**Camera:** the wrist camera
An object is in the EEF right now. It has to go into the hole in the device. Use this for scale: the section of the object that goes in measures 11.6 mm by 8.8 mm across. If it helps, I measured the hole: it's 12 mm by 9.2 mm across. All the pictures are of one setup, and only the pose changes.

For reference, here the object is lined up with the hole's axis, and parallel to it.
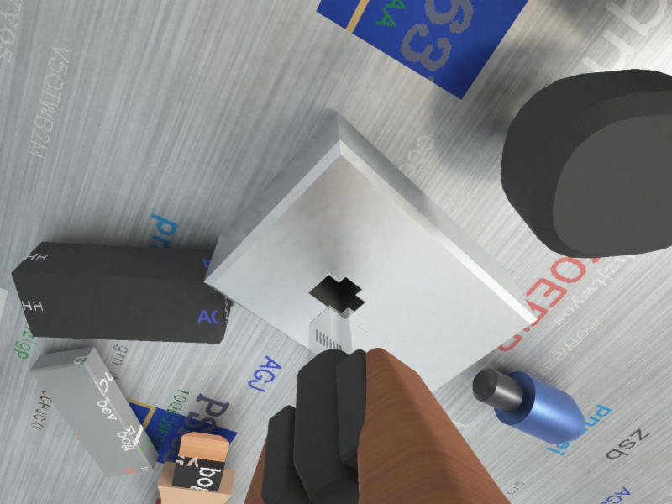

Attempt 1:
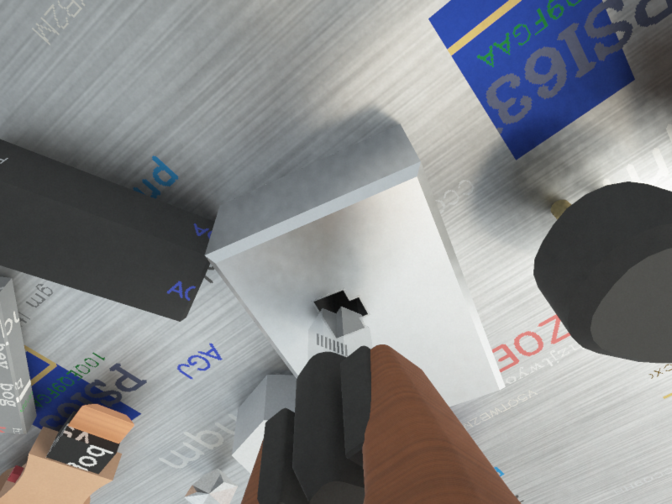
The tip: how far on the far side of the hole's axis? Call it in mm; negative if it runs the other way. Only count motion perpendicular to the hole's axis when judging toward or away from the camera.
1.7

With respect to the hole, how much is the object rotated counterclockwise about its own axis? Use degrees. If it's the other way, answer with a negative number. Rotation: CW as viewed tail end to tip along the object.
36.9
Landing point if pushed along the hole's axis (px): (338, 320)
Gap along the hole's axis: 2.3 mm

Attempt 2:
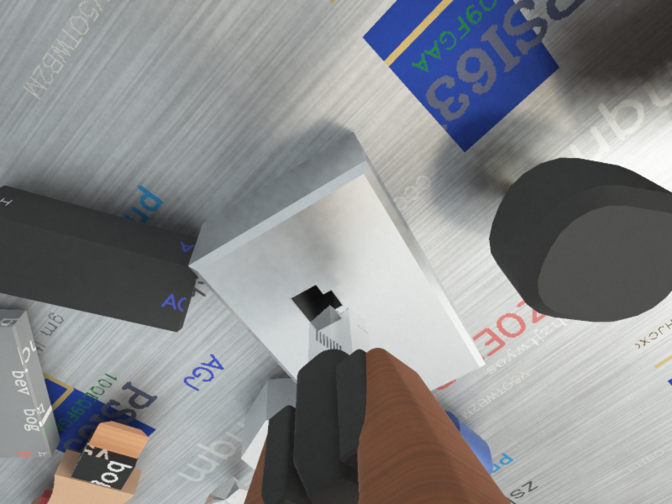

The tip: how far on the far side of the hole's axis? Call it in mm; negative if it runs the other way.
-2.7

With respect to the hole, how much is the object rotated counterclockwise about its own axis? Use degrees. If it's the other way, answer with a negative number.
16.2
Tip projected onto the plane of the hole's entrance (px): (334, 297)
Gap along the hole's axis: 11.5 mm

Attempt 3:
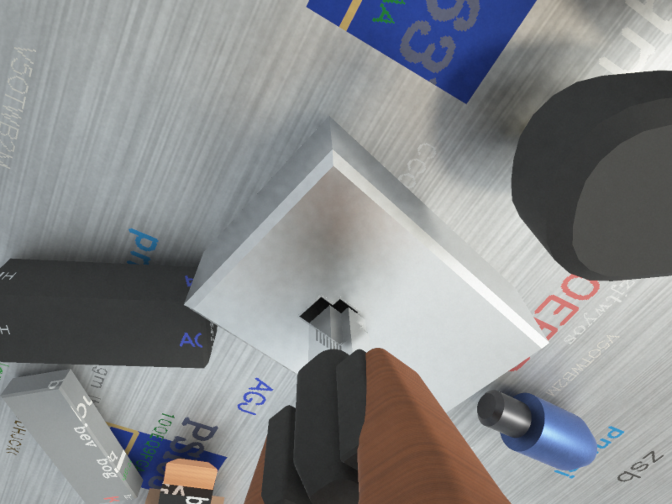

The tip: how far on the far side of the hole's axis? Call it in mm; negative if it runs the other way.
1.8

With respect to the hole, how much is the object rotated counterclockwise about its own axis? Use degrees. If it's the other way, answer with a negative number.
0.0
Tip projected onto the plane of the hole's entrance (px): (339, 327)
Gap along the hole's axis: 0.2 mm

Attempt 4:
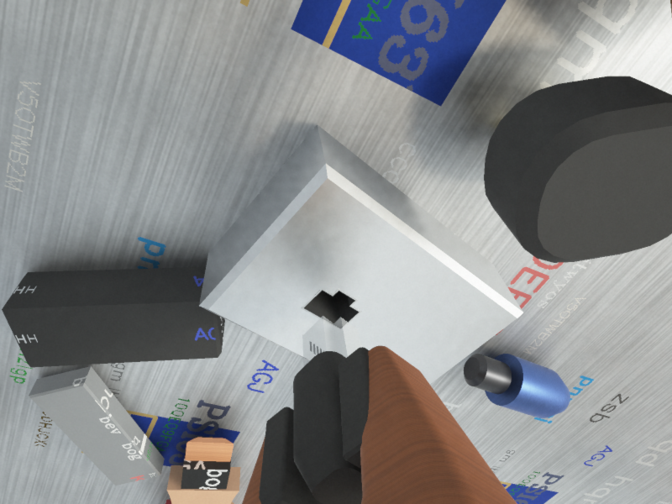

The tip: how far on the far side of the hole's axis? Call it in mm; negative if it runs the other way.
-2.1

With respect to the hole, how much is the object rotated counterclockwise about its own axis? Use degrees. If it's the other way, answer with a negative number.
-2.4
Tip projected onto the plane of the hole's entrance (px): (327, 304)
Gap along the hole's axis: 11.5 mm

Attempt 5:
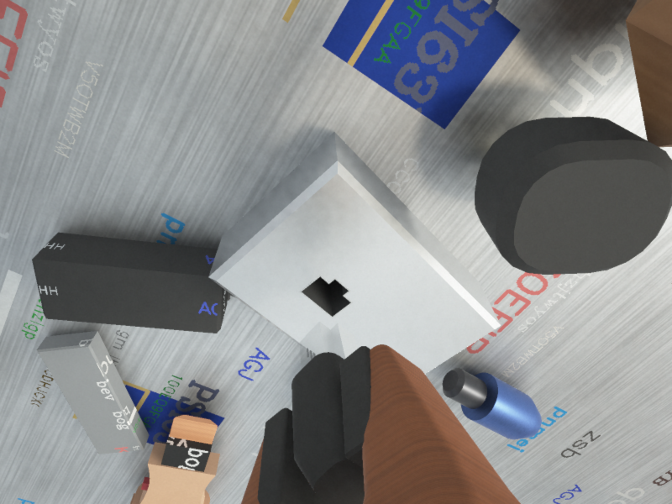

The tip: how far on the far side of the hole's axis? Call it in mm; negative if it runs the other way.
-4.0

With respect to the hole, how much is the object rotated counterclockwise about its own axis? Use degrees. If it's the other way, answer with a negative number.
3.5
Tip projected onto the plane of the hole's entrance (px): (326, 284)
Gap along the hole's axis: 23.2 mm

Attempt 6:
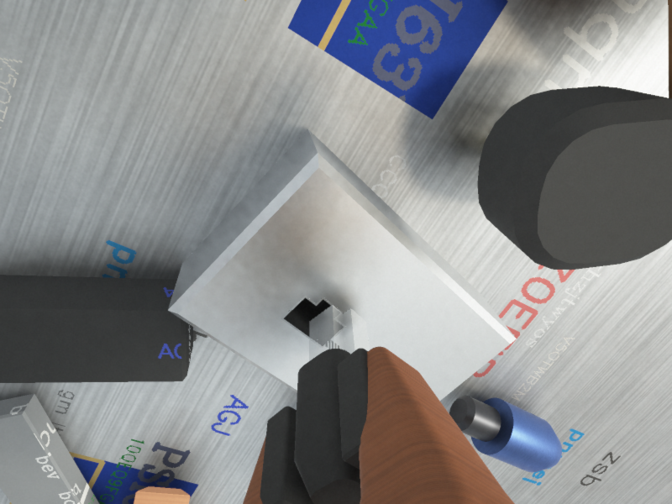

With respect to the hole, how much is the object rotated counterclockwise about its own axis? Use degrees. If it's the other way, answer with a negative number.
-2.8
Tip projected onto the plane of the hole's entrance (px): (336, 319)
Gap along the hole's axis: 3.2 mm
